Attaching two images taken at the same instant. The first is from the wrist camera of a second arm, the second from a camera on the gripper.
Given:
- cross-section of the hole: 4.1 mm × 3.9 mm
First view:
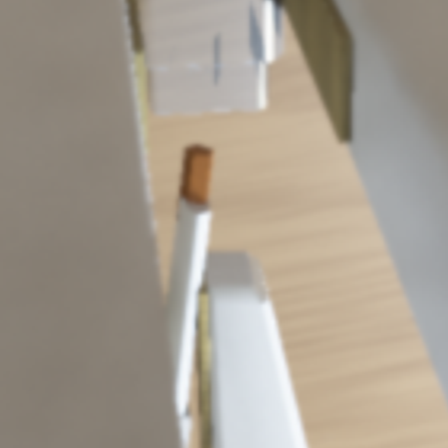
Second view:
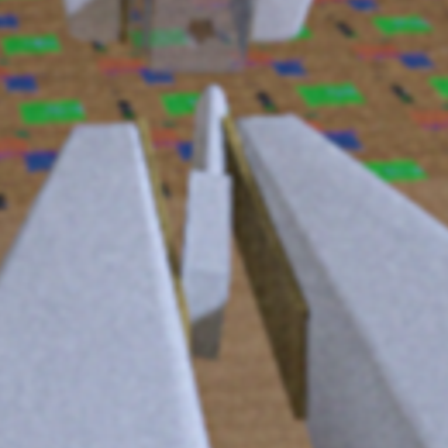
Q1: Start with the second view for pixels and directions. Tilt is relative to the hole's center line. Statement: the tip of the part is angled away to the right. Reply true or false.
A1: true

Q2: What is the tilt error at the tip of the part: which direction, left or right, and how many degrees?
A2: Right, 5°

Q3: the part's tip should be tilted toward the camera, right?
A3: yes

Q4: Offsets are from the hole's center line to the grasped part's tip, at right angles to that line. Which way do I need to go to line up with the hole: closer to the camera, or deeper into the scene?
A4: Closer to the camera.

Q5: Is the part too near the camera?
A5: No

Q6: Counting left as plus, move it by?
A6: -0.7 mm

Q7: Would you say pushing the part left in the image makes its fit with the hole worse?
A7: Yes
